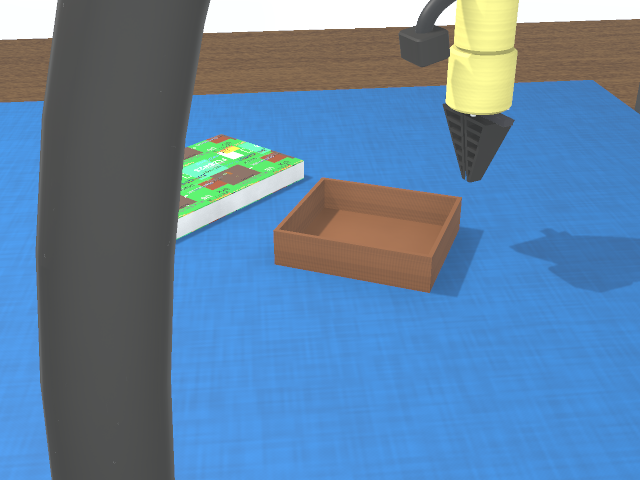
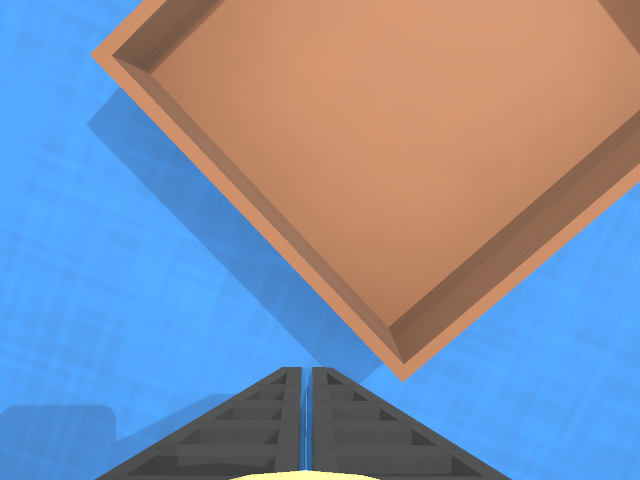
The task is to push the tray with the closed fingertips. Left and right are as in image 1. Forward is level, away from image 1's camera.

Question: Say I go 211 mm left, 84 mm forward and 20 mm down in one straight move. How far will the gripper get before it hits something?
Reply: All the way
